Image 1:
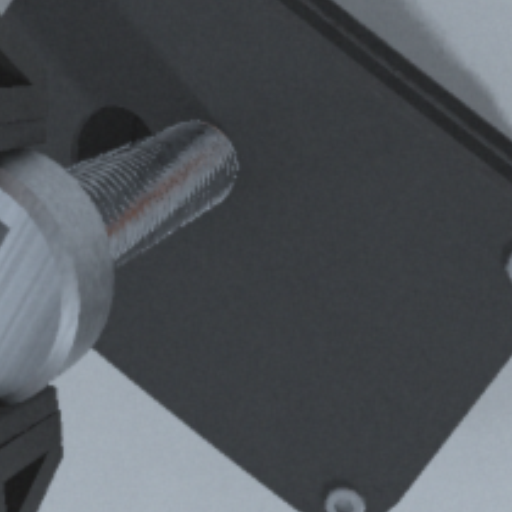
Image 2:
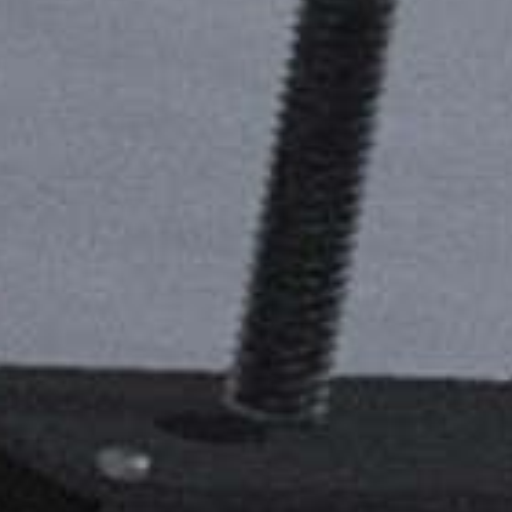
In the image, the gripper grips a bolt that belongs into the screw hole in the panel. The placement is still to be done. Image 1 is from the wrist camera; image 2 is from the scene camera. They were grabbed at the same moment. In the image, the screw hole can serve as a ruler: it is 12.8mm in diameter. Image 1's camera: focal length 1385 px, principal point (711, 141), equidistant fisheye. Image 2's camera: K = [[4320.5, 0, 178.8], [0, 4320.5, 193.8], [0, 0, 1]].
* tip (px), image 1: (197, 163)
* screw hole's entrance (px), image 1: (112, 153)
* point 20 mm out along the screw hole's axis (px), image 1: (50, 171)
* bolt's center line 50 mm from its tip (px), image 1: (36, 247)
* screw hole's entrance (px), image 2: (212, 429)
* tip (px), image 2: (273, 413)
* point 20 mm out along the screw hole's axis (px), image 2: (235, 249)
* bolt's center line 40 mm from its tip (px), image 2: (337, 60)
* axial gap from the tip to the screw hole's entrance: 0 mm
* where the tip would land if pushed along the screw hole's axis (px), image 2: (272, 416)
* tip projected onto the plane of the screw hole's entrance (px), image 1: (198, 163)
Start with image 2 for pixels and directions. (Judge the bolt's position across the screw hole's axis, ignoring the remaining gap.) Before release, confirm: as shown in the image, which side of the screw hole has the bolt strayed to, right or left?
Right
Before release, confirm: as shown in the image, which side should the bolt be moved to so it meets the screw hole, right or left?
Left
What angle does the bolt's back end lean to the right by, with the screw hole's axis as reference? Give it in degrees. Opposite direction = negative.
3
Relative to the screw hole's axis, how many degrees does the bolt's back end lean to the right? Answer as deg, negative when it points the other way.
3
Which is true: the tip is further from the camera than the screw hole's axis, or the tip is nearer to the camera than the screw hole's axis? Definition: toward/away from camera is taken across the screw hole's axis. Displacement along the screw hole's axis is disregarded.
further
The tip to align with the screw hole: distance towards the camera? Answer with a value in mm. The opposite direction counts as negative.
11
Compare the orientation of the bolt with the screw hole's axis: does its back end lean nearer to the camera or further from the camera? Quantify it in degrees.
nearer, 1°
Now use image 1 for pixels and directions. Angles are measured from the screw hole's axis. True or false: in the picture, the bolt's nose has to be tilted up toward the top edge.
False
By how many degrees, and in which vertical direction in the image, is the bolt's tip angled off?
3° up
